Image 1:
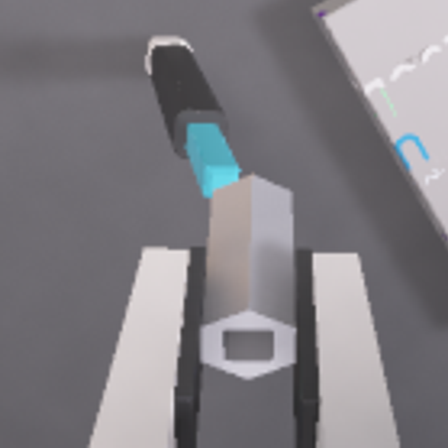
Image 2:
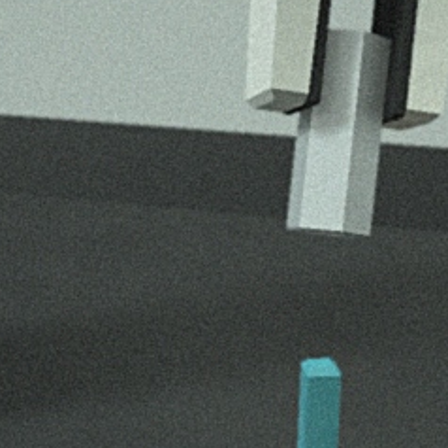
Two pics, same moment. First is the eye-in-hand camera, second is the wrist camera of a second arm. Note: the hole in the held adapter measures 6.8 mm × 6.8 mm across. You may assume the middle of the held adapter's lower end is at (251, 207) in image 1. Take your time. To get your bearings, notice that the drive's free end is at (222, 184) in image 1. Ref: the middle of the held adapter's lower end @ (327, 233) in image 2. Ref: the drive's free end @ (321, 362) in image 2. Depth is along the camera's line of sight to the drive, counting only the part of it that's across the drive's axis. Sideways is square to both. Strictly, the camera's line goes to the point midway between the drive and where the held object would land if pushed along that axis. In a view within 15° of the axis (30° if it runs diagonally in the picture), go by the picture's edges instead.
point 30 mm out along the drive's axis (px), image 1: (247, 240)
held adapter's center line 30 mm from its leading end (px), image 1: (248, 330)
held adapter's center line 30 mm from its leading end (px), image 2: (347, 57)
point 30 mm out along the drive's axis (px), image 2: (329, 203)
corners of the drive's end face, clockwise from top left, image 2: (304, 357), (332, 356), (338, 368), (310, 369)
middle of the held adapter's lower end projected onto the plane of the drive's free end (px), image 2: (320, 373)
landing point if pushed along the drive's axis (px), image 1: (229, 162)

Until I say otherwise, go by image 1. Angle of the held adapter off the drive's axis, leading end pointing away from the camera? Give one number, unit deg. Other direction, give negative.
-14

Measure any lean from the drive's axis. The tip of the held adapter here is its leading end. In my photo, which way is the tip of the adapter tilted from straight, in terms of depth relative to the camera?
Toward the camera

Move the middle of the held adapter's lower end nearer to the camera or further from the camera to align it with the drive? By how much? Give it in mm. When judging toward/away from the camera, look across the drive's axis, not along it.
further, 4 mm

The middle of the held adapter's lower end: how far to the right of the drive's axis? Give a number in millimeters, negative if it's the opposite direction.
3

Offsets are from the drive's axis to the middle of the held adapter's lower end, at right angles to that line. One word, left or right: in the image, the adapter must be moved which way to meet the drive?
left

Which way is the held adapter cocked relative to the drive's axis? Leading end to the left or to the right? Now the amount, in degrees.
right, 16°

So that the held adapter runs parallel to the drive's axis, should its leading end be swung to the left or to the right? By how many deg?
left, 16°

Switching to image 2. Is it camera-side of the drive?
Yes.

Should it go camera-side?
No.

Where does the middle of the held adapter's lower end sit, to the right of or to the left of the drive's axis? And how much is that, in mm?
0 mm
